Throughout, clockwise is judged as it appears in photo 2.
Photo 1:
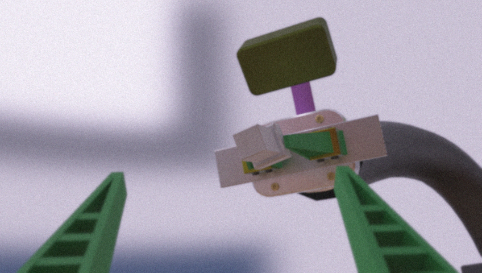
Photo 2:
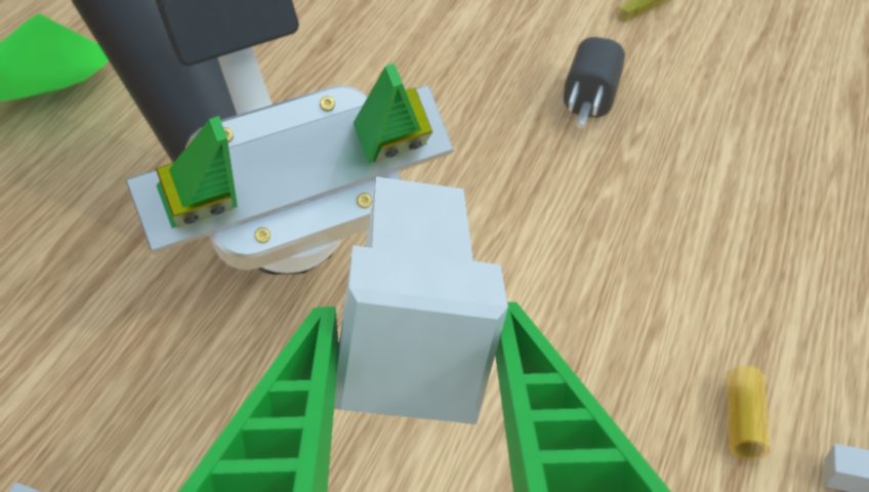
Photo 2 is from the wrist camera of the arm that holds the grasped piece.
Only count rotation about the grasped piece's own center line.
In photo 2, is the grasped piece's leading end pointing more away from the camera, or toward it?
Away
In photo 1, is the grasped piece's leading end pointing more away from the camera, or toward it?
Toward
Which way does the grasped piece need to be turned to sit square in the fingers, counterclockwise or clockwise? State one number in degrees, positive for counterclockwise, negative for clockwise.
10.4
